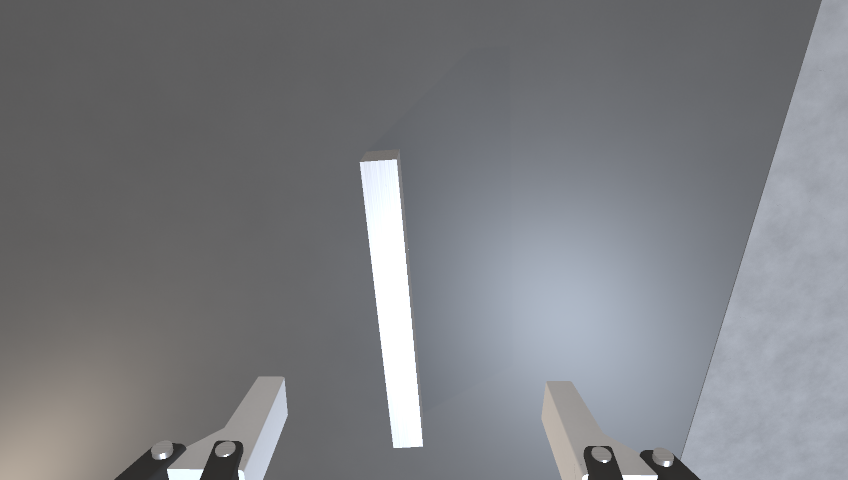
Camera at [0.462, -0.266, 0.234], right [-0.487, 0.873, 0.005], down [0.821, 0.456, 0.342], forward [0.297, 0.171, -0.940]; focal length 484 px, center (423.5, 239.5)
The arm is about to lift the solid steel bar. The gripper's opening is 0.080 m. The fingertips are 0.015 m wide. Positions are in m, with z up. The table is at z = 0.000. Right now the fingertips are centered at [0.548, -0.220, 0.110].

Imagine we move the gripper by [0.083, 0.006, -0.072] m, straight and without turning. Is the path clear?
Yes

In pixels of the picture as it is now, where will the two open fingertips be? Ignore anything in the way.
[268, 427] and [427, 430]

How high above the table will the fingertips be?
0.038 m
